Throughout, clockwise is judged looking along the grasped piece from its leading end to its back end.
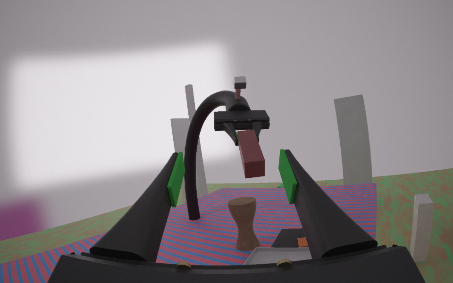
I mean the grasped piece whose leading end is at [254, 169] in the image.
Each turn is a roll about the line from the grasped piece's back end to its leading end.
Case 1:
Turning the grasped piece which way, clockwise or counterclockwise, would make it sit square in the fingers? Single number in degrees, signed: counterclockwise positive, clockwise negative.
-4
